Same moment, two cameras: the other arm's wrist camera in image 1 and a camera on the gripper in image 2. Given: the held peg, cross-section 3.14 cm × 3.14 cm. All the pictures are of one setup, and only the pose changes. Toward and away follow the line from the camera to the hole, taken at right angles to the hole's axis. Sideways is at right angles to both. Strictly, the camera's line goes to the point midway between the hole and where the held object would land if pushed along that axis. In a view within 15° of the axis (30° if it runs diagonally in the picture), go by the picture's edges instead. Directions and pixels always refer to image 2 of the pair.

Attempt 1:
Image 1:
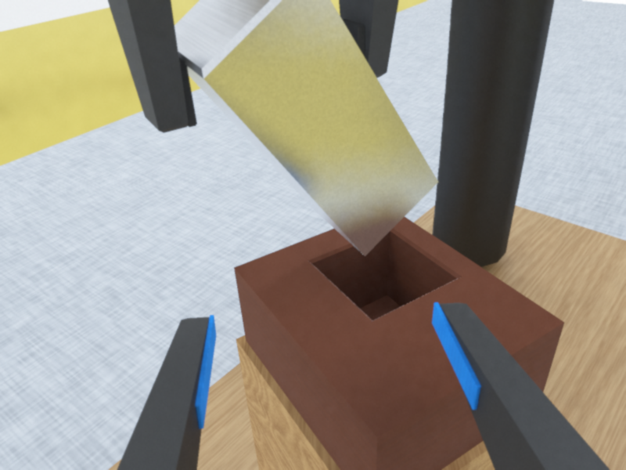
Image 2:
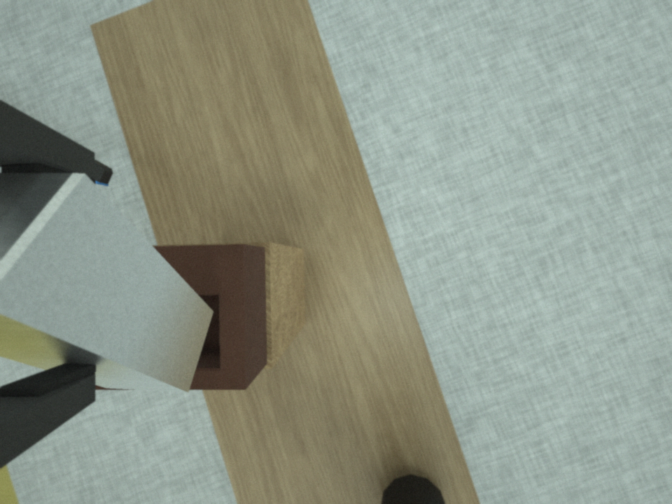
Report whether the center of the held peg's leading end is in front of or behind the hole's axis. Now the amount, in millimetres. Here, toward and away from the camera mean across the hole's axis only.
6 mm in front
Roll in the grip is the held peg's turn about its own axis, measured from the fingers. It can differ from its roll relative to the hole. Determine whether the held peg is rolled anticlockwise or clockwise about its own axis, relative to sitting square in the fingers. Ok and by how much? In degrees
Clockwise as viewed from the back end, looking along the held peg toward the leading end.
3° clockwise

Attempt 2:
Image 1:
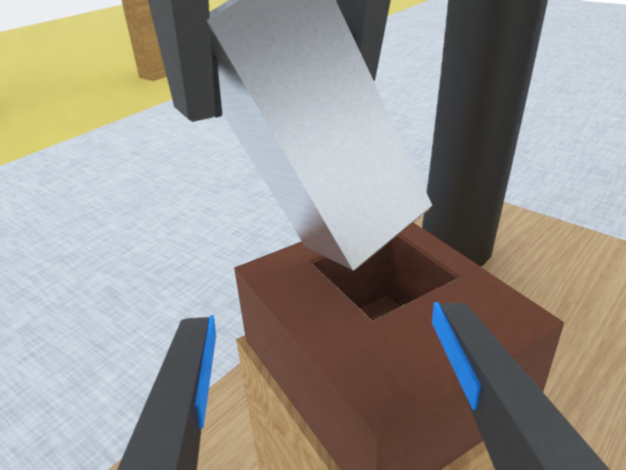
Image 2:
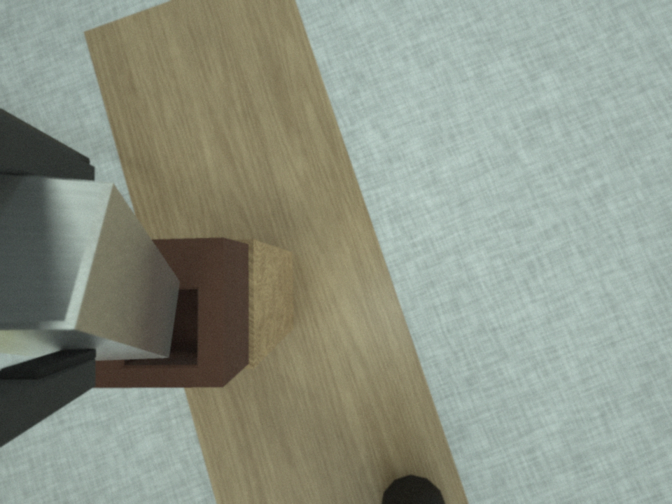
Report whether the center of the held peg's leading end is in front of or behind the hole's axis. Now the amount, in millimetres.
2 mm in front
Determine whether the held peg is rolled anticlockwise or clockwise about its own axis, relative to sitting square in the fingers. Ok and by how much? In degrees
4° clockwise

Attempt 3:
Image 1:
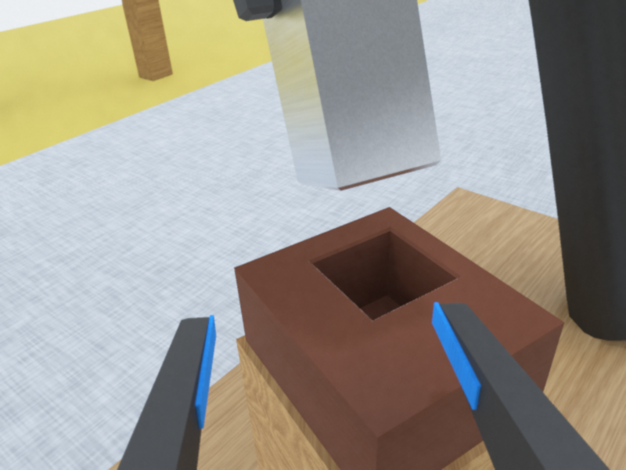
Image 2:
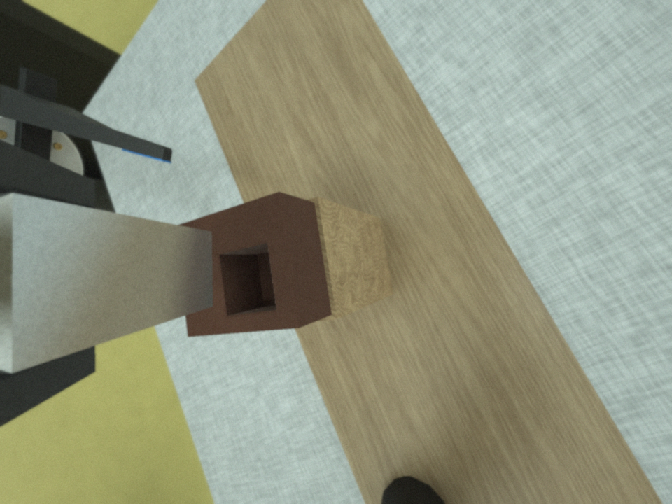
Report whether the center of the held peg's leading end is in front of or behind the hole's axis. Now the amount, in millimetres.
1 mm behind
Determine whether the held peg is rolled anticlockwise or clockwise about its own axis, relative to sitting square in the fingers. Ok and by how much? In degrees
0°

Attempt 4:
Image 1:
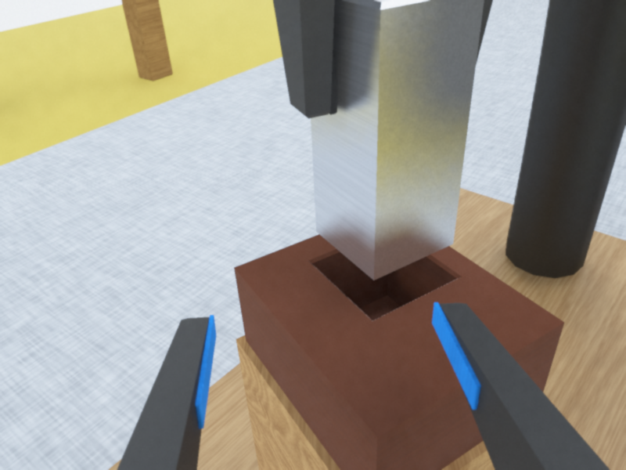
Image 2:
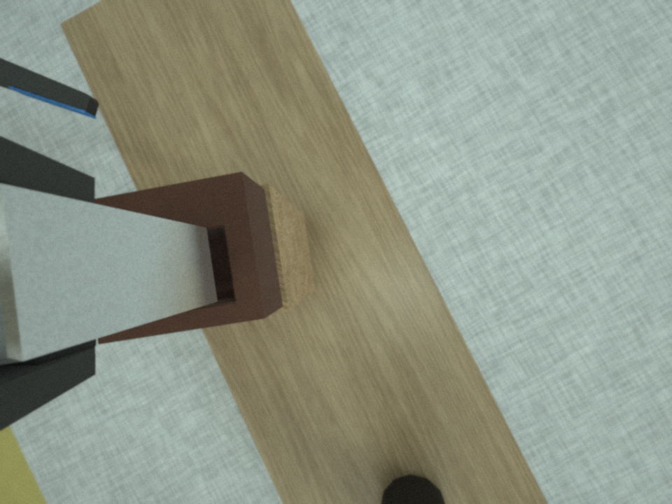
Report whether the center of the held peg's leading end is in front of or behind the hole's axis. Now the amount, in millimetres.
0 mm
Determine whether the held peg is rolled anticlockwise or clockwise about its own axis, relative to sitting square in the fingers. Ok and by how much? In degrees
8° anticlockwise
